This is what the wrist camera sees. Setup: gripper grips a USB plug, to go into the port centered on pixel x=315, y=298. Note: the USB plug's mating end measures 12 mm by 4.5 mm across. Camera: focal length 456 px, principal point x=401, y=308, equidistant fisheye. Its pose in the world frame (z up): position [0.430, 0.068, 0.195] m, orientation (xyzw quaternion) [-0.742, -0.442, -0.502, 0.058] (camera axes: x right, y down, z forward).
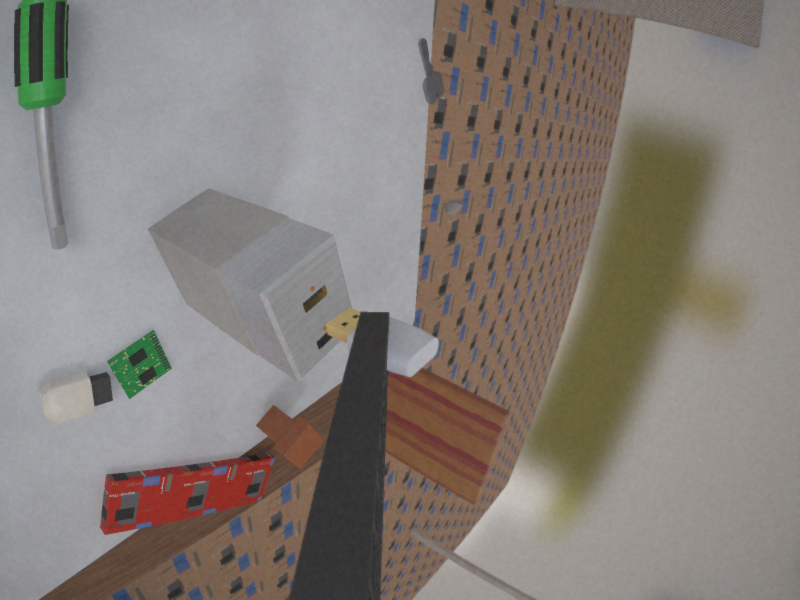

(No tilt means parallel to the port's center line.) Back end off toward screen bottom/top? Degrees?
Toward screen top, 3°

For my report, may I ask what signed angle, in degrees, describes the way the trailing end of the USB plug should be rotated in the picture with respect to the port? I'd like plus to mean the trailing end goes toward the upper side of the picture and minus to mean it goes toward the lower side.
-3°

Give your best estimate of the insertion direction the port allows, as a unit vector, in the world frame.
[0.00, 0.00, -1.00]

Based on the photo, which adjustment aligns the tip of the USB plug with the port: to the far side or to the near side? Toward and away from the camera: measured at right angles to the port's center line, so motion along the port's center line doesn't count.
far side

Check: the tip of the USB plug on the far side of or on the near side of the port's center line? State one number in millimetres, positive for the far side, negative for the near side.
-11.3

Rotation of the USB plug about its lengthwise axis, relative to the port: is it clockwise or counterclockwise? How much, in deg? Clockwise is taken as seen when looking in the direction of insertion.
clockwise, 11°

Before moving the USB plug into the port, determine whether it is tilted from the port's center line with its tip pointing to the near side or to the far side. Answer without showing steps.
far side

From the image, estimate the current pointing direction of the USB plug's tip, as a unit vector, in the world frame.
[0.09, 0.00, -1.00]

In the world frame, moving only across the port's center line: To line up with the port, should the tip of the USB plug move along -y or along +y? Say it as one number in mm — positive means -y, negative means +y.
-8.7
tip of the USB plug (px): x=338, y=320
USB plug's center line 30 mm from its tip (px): x=409, y=351
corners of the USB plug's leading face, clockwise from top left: x=325, y=323, x=350, y=307, x=351, y=318, x=327, y=334
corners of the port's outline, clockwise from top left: x=302, y=303, x=325, y=284, x=328, y=294, x=305, y=313
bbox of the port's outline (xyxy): [302, 284, 328, 313]
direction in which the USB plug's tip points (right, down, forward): [-0.78, -0.29, 0.55]
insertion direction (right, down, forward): [-0.79, -0.36, 0.49]

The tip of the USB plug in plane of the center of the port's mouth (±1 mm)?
no
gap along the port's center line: 22.9 mm
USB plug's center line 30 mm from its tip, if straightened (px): x=410, y=357
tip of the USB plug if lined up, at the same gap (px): x=359, y=321
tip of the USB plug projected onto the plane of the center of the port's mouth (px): x=294, y=297
